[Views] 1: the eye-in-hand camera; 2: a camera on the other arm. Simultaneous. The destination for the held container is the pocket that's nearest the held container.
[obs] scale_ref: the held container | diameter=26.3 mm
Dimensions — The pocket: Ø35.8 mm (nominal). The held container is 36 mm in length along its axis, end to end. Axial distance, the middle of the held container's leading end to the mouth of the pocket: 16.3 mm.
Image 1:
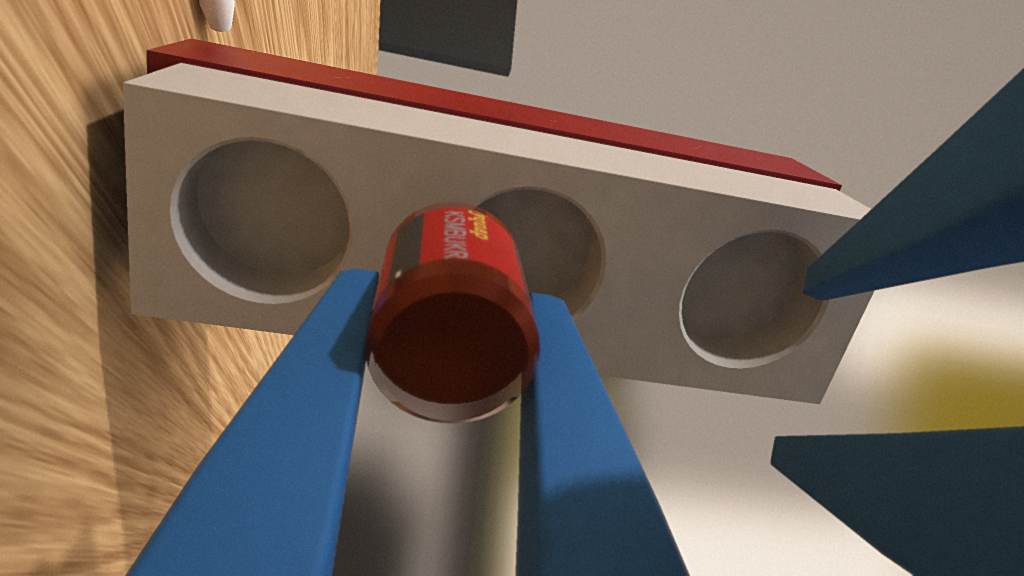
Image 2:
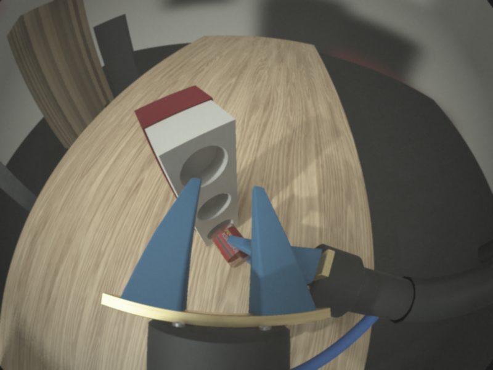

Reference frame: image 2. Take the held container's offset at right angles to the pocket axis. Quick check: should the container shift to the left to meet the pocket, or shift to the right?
It should shift to the right.
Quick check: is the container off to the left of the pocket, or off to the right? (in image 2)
It's off to the left.
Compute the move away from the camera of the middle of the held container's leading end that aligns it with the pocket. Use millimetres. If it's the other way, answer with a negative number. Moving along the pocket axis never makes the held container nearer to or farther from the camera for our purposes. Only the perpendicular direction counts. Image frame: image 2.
-16.8
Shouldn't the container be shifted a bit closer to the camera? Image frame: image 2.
Yes
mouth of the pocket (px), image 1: x=525, y=266
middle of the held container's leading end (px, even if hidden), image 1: x=452, y=262
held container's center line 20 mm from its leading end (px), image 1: x=453, y=308
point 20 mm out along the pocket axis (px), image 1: x=535, y=306
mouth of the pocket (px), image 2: x=214, y=207
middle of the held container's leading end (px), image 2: x=221, y=230
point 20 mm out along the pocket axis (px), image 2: x=226, y=224
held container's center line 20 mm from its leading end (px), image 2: x=233, y=246
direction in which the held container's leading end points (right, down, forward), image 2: [-0.60, -0.66, 0.45]
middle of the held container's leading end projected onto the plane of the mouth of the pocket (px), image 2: x=212, y=218
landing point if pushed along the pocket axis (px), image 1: x=451, y=233
